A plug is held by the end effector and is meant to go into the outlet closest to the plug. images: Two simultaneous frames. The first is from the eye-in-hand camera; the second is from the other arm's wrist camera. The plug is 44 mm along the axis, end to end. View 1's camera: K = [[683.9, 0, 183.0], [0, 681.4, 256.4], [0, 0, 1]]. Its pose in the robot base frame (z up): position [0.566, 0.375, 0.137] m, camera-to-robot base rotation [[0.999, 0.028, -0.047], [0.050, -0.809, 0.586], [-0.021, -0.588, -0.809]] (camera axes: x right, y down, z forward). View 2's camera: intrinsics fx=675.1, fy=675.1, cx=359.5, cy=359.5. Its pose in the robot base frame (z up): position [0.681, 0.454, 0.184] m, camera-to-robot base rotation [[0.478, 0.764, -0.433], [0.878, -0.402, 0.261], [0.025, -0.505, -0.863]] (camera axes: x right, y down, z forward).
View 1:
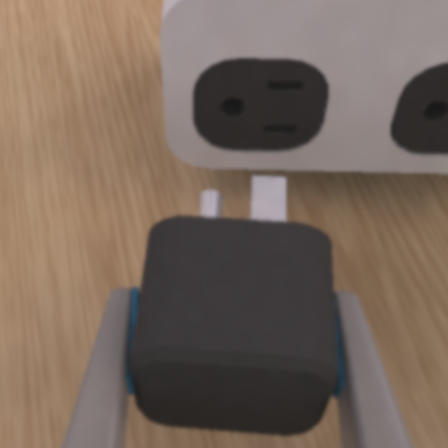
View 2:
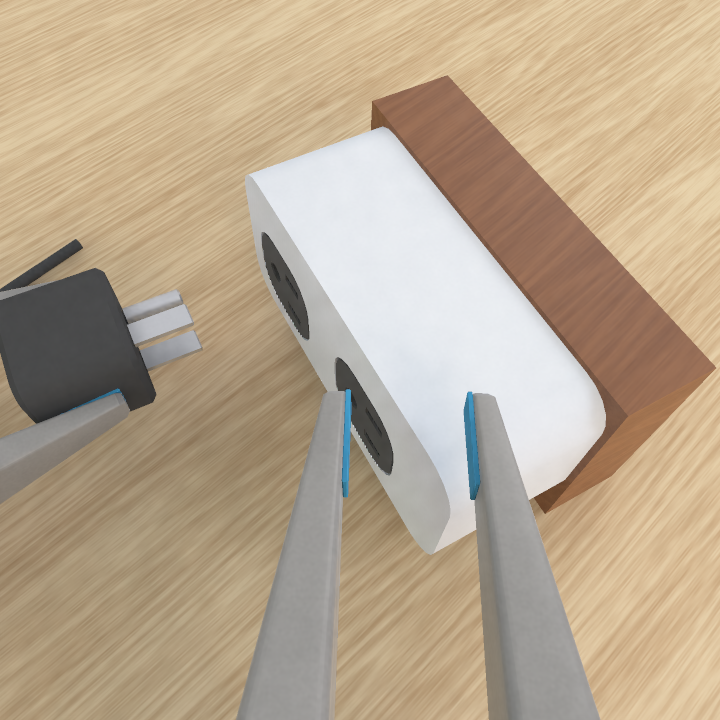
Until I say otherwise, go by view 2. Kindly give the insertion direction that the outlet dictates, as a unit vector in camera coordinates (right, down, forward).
[0.88, -0.40, 0.26]

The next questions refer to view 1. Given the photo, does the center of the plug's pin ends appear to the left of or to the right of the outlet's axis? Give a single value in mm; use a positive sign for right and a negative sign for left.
-4.2

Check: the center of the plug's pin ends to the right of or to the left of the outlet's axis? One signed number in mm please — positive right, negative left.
-4.2

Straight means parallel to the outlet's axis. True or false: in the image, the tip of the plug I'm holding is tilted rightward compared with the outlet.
True

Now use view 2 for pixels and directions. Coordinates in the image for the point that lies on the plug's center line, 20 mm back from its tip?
(115, 340)

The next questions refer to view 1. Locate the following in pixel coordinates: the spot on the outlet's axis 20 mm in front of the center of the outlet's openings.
(260, 174)

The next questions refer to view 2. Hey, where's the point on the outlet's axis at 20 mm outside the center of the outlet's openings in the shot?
(217, 315)

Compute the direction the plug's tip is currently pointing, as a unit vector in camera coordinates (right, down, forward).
[0.90, -0.37, 0.24]

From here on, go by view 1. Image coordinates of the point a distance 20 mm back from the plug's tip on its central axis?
(236, 279)

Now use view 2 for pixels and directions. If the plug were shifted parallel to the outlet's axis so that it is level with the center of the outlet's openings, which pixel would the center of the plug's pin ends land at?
(278, 276)

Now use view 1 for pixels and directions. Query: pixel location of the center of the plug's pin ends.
(240, 197)

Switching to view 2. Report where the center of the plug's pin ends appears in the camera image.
(188, 312)

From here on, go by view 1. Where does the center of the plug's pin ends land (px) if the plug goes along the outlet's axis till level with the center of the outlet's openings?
(240, 107)

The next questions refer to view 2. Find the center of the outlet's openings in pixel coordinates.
(284, 287)

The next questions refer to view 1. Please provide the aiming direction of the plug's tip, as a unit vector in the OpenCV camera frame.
[0.09, -0.81, 0.58]

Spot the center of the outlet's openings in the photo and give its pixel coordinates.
(259, 108)
